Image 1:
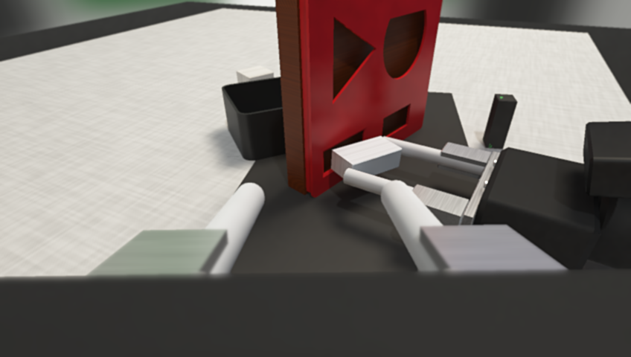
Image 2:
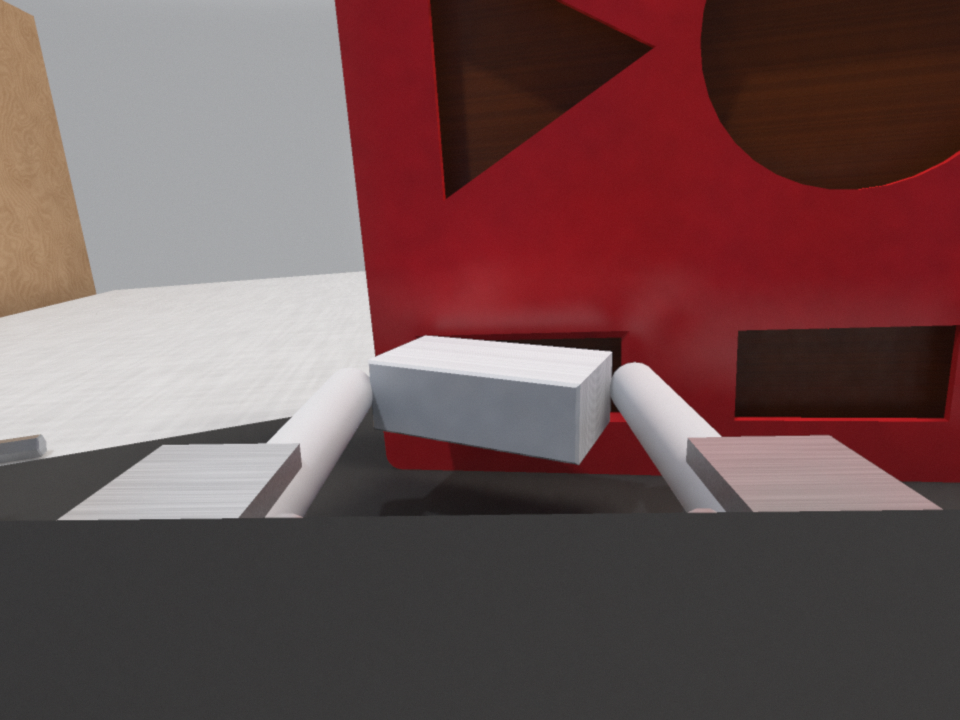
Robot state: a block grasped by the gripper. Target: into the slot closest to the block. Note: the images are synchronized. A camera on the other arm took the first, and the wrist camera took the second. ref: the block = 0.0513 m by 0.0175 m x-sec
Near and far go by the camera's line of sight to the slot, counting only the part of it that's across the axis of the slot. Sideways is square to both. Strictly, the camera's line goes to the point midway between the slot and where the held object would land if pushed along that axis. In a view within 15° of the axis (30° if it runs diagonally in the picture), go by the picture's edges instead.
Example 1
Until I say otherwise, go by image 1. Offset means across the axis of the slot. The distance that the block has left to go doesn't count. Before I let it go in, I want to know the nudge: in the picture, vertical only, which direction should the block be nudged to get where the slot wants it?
Down

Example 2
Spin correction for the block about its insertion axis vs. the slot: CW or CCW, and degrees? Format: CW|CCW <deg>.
CCW 3

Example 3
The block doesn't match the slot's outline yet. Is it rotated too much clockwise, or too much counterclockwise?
It's rotated too much clockwise.

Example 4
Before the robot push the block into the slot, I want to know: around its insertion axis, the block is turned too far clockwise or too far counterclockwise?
Too far clockwise

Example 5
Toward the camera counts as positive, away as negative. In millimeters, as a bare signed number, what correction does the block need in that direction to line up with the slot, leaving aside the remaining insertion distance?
-2

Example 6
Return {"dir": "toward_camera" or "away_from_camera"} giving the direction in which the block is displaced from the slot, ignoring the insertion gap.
{"dir": "toward_camera"}

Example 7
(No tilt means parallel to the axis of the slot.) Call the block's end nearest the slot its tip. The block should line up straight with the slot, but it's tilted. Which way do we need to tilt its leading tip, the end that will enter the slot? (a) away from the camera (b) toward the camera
b

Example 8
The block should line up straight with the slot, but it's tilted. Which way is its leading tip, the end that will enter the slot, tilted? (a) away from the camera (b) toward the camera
a

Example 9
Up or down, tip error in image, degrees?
Up 9°

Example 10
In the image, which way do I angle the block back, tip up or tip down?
Tip down
